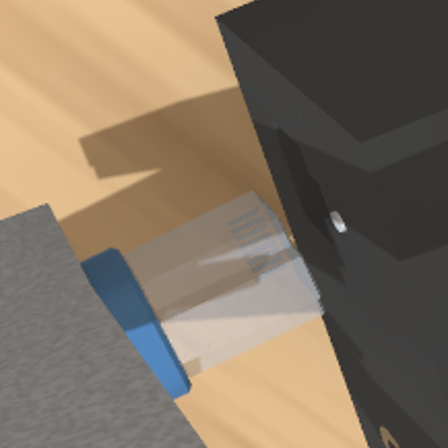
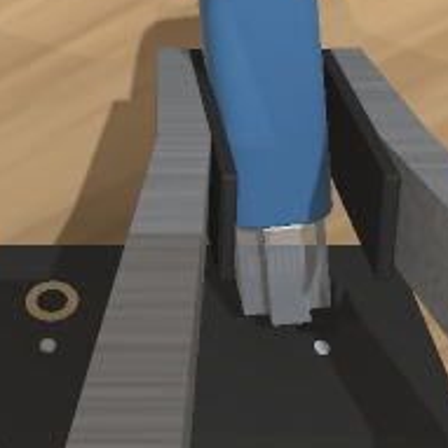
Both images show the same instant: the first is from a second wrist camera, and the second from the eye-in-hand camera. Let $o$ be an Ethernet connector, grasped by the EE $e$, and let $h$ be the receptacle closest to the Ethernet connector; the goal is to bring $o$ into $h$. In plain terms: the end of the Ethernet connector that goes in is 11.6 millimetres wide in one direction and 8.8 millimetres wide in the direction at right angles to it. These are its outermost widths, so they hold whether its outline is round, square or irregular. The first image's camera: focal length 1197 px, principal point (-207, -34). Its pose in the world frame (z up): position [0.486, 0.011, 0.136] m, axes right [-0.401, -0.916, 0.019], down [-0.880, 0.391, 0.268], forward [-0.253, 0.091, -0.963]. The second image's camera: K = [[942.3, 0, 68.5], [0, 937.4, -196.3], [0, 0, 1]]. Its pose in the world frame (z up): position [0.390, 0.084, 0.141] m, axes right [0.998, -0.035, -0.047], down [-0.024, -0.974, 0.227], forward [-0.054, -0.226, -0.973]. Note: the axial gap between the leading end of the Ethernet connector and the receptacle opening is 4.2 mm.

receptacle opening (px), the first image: (302, 181)
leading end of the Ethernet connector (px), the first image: (289, 249)
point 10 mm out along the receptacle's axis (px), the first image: (209, 218)
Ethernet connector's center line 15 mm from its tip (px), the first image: (154, 315)
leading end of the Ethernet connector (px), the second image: (282, 294)
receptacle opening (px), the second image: (309, 301)
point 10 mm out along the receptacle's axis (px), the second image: (310, 241)
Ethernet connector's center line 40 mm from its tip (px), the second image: (259, 30)
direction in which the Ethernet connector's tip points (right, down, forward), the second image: [0.13, 0.97, 0.22]
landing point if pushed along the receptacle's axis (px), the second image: (282, 320)
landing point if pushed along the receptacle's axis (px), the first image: (330, 234)
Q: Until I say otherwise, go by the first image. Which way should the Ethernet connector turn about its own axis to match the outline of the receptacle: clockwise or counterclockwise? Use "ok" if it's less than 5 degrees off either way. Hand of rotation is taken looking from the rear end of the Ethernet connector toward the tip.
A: ok
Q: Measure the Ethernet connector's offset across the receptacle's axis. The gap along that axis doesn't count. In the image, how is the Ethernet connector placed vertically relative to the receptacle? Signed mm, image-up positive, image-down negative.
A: -5.6 mm
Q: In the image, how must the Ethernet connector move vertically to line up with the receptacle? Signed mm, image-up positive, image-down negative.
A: +5.6 mm
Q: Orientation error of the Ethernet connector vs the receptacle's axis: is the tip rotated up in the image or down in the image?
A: up
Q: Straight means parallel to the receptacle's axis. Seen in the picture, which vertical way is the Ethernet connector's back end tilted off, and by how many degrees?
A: Down, 4°
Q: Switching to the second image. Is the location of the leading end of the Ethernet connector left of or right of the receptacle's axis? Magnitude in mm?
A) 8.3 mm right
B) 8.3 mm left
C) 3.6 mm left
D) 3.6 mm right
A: C
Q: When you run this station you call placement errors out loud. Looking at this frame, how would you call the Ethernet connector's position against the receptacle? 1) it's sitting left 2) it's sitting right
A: 1
